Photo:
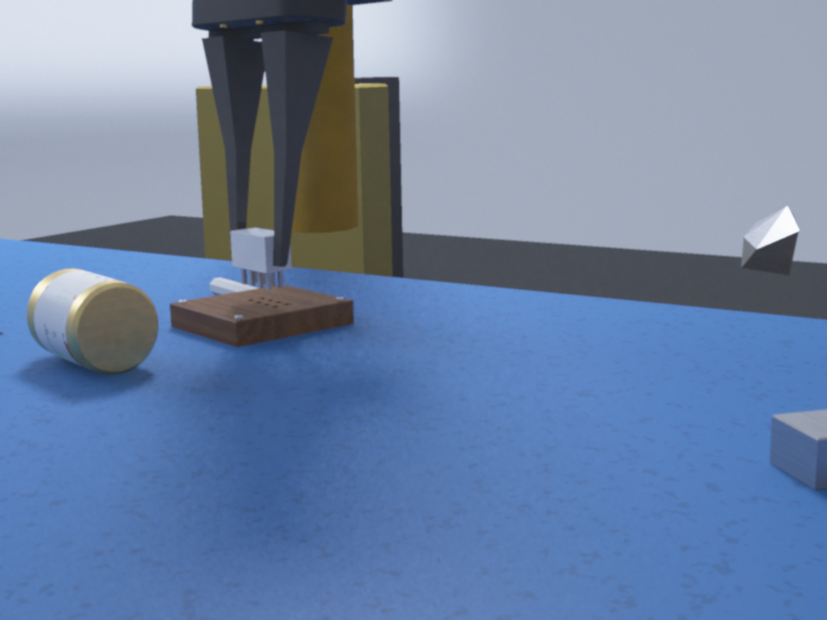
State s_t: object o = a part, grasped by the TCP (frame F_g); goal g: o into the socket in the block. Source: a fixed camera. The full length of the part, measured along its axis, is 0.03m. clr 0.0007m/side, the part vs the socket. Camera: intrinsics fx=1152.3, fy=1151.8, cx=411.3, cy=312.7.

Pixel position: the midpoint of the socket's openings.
(269, 302)
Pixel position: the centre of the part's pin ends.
(262, 285)
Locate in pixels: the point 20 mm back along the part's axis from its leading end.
(260, 250)
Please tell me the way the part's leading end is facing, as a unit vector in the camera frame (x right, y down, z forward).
[0.02, 0.98, 0.22]
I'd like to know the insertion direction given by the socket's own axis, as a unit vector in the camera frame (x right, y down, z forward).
[0.02, 0.98, 0.21]
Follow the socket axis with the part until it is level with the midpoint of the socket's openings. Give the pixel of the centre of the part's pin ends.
(263, 303)
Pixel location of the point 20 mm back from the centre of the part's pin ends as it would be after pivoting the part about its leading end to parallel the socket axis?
(260, 250)
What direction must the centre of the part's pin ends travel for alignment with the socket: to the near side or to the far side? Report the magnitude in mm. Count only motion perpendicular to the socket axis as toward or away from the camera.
Unclear from this view: somewhere between 3.0 mm to the near side and 10.0 mm to the far side. I'd look again from closer, or from another side.
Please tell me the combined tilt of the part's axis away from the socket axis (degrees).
0
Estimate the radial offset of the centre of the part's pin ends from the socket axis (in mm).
3.9
